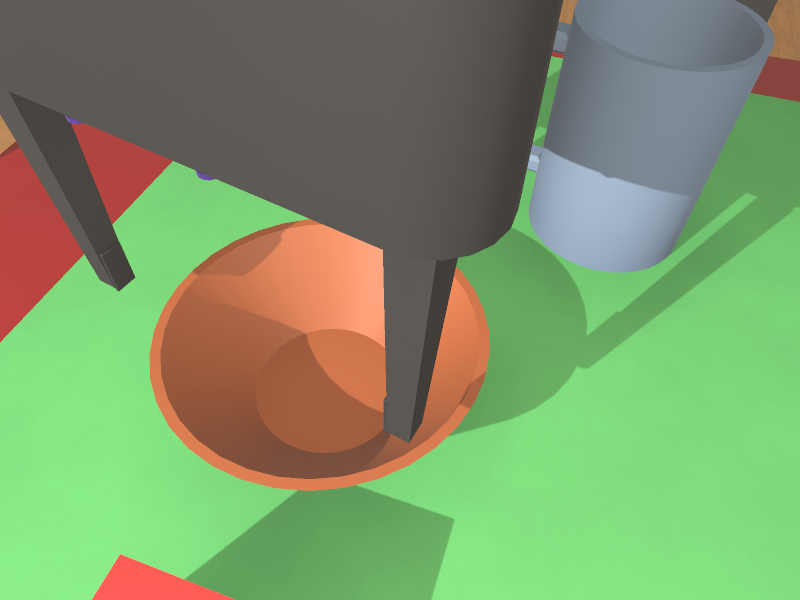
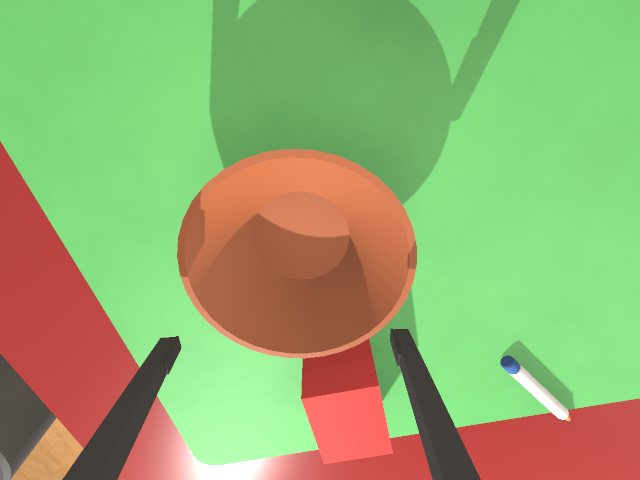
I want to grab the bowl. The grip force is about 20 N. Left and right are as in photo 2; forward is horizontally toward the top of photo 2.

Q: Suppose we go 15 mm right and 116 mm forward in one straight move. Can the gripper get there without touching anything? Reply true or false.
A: true
